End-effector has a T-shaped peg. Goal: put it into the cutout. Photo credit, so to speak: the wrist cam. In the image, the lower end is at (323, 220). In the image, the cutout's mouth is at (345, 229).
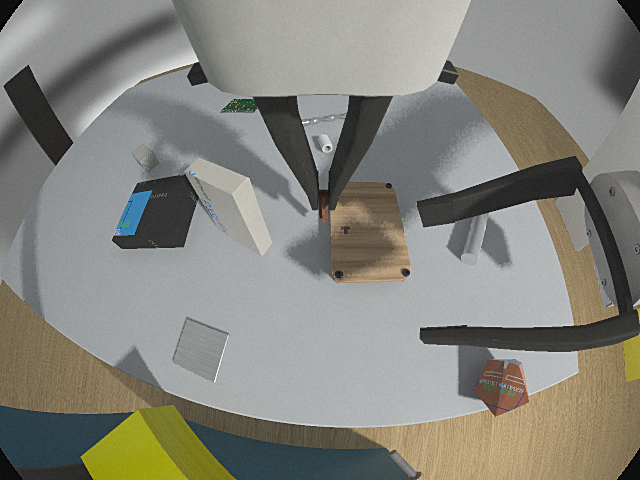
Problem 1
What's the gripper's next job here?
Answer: Move the T-shaped peg 1.9 cm to the right and 0.4 cm toward the viewer. Then guide it straight in.
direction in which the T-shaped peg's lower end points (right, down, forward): [0.01, 0.50, 0.86]
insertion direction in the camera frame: [0.01, 0.50, 0.86]
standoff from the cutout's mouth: 0.7 cm
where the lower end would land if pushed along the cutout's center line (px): (323, 224)
